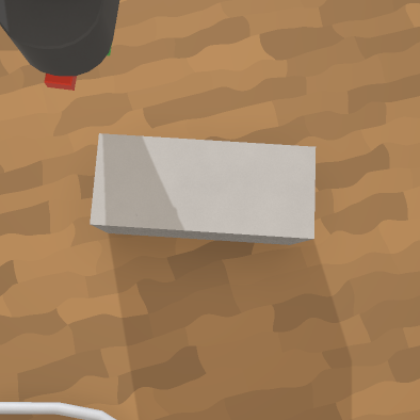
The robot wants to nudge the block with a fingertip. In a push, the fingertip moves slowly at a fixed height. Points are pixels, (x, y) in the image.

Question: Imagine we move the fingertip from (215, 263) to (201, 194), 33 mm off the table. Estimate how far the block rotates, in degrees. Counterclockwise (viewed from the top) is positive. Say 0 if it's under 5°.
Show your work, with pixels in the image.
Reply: In the image, it goes mostly up.
The center of mass is at (202, 193).
The push's line passes through the center of mass.
Pushing up, through the center of mass, slides it with almost no turn.
Answer: 0
